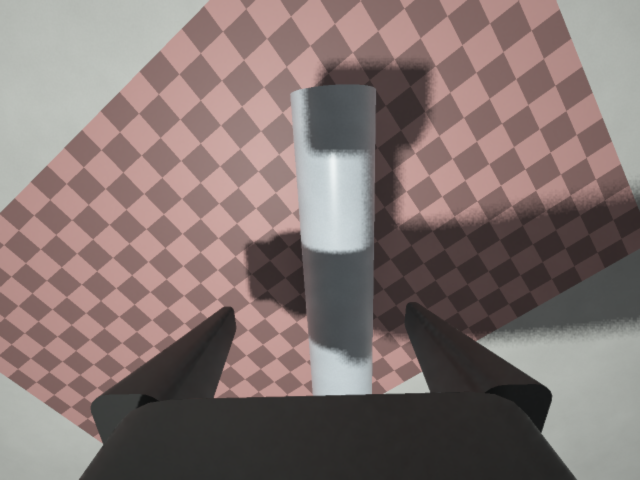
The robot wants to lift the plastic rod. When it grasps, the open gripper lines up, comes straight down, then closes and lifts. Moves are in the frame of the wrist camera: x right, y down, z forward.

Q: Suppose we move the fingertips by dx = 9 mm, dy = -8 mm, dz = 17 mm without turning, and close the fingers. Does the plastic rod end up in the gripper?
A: No.
